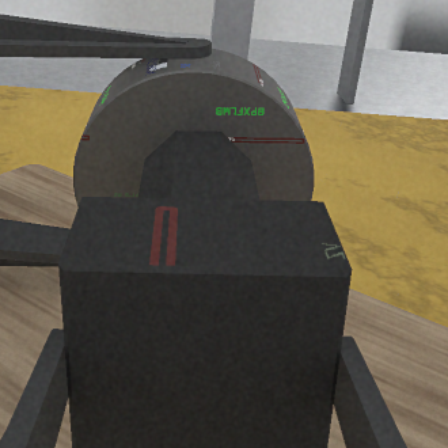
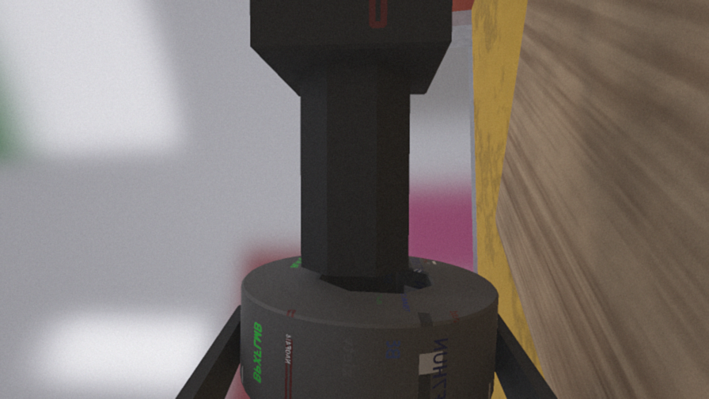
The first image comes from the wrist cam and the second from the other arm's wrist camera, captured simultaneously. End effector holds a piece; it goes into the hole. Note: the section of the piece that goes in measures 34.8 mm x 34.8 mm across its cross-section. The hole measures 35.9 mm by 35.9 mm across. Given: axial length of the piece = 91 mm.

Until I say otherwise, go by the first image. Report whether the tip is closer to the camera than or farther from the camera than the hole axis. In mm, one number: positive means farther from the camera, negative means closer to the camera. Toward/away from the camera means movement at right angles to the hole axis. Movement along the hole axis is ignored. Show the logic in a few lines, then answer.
The first image: tip at (197, 180), hole at (197, 193)
The second image: tip at (355, 263), hole at (376, 275)
Let g be the gap along the axis, d the offset away from the first image's camera, and s the offset to the right in the first image
s ≈ 0.2 mm
In the first image it looks -4.4 mm out along the axis: 0.48 g + 0.88 d = -4.4
In the second image it looks 3.8 mm out along the axis: 0.97 g + 0.01 d + 0.26 s = 3.8
Solving: g = 3.9 mm, d = -7.1 mm
Answer: -7.1
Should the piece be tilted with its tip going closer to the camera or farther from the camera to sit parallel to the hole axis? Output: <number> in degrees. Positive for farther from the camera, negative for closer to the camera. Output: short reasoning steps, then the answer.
If it were straight, the piece would be seen about 28° from end-on
It's seen about 26° from end-on
Its rear end leans 28 - 26 = 2° closer to the camera, so its tip points farther from the camera
Answer: -2
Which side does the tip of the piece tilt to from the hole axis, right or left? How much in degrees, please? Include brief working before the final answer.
Tip at (197, 180)
50 mm back along its center line: (198, 265)
If it were straight, that would be at (198, 270)
The difference has a component of 0.8 px right
At about 3.91 px/mm, that's 0.8 / 3.91 = 0.2 mm
Its rear end leans asin(0.2 / 50) = 0° that way
Answer: 0°
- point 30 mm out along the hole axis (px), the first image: (197, 242)
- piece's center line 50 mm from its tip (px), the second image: (356, 115)
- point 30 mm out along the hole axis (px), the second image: (379, 187)
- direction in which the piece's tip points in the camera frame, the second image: [0.00, 1.00, 0.05]
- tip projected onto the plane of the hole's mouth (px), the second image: (355, 274)
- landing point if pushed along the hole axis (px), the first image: (197, 174)
